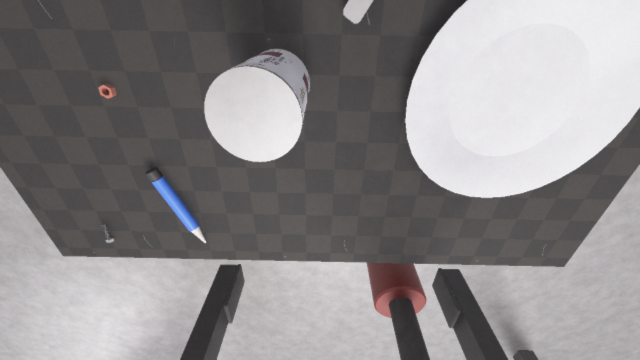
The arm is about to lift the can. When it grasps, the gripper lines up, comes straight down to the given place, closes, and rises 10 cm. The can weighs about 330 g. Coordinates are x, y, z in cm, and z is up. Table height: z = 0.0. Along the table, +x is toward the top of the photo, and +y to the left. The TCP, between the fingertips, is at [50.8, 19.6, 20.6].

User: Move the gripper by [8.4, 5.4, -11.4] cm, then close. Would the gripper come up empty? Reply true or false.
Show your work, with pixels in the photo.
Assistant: Open fingertips: [191, 64] and [327, 66]
Their height above the table: 9.2 cm
Way in: clear.
The fingers overlap it by 3.0 cm from their tips.
They meet a corner or a slope.
That's too steep for friction to hold.
Answer: true

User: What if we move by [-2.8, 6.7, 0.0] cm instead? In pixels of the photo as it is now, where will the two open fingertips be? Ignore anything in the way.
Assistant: [132, 304] and [304, 307]

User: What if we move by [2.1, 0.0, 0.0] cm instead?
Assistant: [236, 243] and [444, 247]
